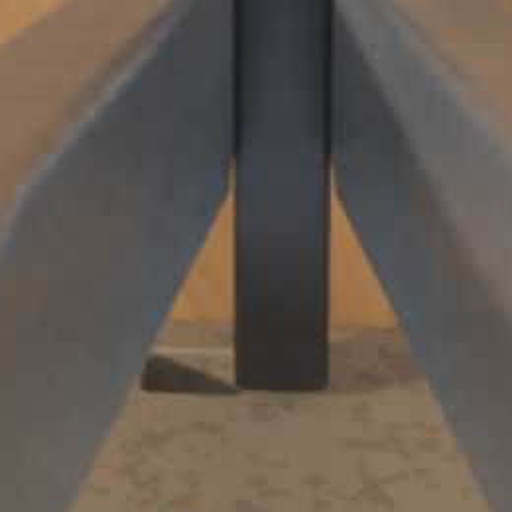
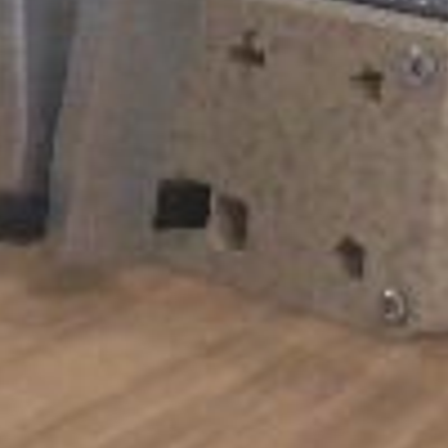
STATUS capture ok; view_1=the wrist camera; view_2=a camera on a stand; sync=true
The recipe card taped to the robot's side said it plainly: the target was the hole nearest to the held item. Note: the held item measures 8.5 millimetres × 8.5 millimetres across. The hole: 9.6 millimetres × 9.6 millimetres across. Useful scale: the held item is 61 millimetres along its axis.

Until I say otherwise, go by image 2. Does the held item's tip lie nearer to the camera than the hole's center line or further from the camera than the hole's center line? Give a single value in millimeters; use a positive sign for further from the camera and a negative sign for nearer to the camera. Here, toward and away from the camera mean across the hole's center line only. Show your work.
Image 2: tip at [197, 201], hole at [228, 223]
Image 1: tip at [281, 373], hole at [195, 371]
Let g be the gap along the axis, d the offset away from image 2's camera, and s the offset downward in image 2
s ≈ -4.4 mm
In image 2 it looks 5.7 mm out along the axis: 0.74 g + 0.68 d = 5.7
In image 1 it looks 7.9 mm across the axis (right is positive): 0.98 d - 0.21 s = 7.9
Solving: g = 1.2 mm, d = 7.1 mm
So: +7.1
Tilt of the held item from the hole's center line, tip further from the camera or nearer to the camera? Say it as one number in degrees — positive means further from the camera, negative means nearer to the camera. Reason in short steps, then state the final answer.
Tip at [197, 201]
30 mm back along its center line: [80, 208]
If it were straight, that would be at [77, 207]
The difference has a component of 2.6 px nearer to the camera
At about 3.42 px/mm, that's 2.6 / 3.42 = 0.8 mm
Its rear end leans asin(0.8 / 30) = 2° that way, so its tip points further from the camera
So: +2
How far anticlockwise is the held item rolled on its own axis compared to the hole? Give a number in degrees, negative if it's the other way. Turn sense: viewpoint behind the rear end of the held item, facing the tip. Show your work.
Across its tip, its midline runs from [195, 220] to [199, 183]
Matched to the hole, that would run from [195, 220] to [199, 183]
So it's rolled about 0°
So: 0
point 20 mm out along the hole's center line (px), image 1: [199, 167]
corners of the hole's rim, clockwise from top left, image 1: [147, 348], [247, 351], [245, 394], [140, 391]
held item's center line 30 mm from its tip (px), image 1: [282, 58]
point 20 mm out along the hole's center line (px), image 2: [148, 227]
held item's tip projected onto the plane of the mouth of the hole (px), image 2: [201, 201]
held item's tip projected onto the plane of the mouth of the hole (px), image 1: [280, 385]
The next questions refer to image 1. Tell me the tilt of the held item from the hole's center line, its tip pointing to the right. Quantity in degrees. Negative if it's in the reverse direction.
+2
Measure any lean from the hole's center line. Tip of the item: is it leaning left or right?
Right.
